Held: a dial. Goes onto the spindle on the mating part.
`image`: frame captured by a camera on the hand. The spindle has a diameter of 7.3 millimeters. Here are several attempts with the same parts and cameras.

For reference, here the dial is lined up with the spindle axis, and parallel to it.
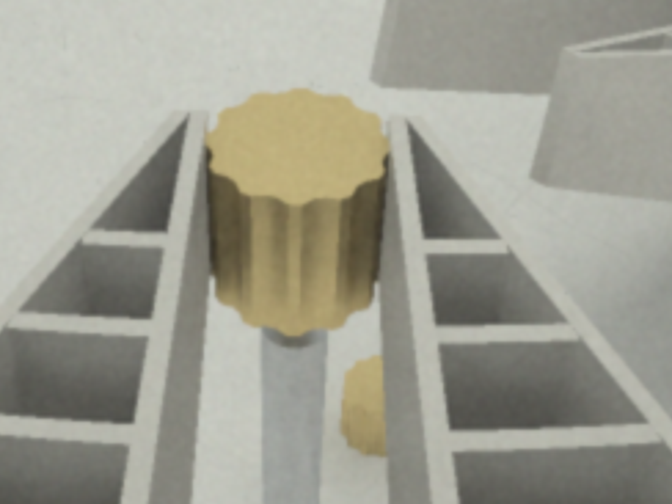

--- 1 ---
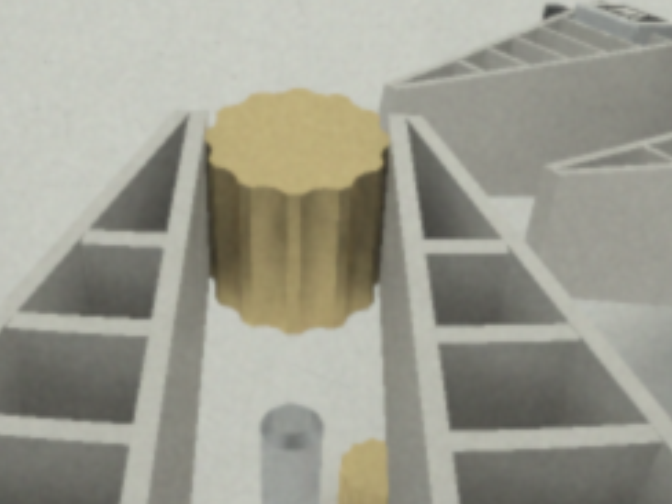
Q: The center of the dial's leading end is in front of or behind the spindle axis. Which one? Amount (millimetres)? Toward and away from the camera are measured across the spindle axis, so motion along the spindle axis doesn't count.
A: 0 mm
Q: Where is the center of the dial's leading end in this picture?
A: (295, 275)
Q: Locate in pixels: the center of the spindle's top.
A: (291, 419)
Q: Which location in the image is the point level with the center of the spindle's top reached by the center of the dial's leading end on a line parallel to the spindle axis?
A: (292, 419)

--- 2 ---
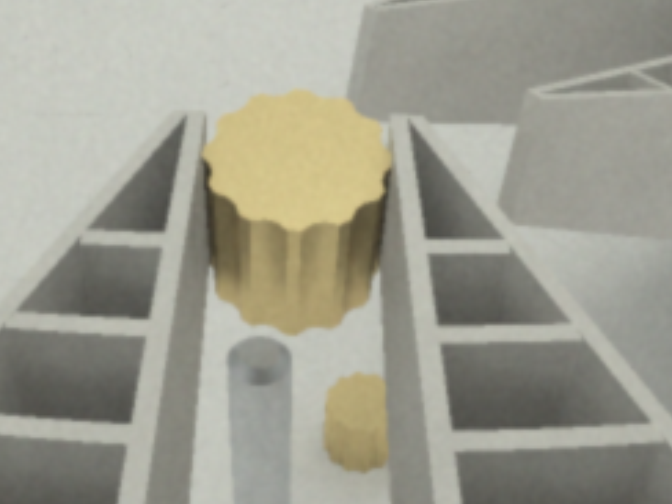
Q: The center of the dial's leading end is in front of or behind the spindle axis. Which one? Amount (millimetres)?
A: Behind, 1 mm
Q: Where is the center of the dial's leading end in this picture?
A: (293, 264)
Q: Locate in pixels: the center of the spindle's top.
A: (259, 352)
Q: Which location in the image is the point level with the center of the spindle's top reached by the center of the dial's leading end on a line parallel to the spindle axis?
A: (292, 343)

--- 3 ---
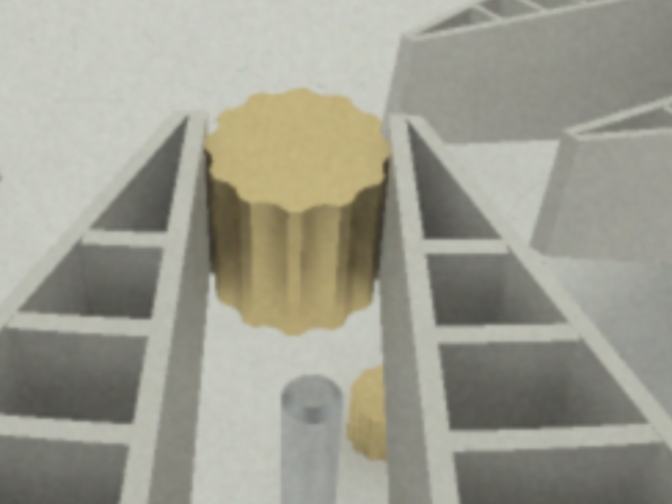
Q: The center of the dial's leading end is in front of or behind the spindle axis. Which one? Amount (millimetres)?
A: 0 mm
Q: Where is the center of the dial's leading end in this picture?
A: (295, 270)
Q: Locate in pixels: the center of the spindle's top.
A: (312, 391)
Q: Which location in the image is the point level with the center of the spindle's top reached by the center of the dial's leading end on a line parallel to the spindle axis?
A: (293, 391)

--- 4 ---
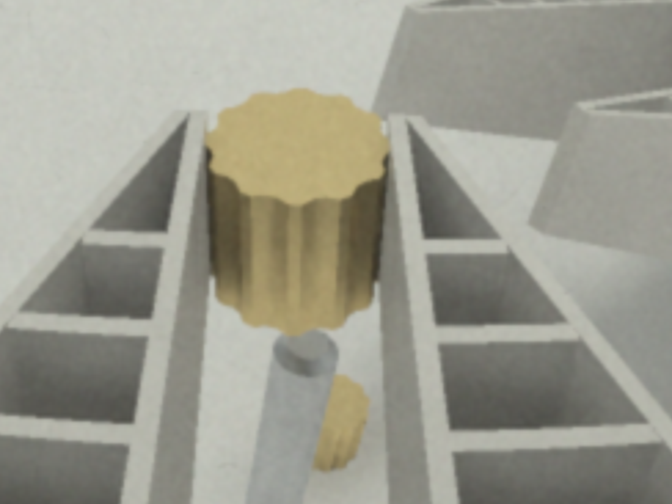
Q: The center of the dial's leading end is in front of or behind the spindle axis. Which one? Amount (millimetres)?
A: 0 mm
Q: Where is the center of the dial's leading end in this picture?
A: (295, 272)
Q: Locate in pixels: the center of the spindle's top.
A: (307, 343)
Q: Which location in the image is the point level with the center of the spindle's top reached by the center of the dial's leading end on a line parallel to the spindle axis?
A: (282, 341)

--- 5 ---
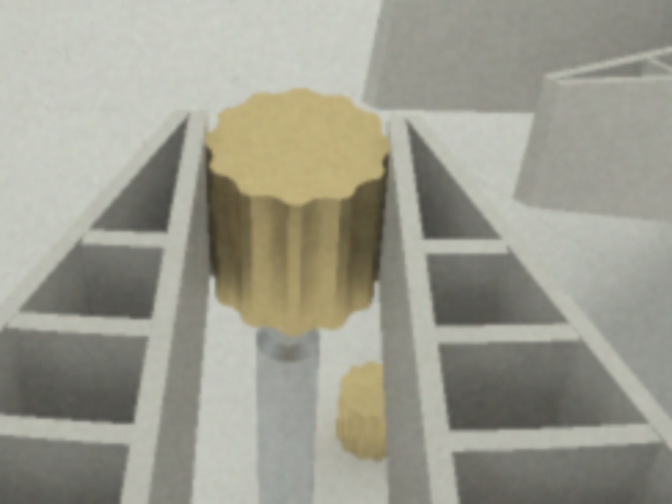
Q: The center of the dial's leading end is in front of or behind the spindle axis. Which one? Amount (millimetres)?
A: In front, 4 mm
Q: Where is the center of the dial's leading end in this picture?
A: (295, 272)
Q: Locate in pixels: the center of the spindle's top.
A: (288, 330)
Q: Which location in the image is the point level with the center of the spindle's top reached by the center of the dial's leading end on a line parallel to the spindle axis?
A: (293, 355)
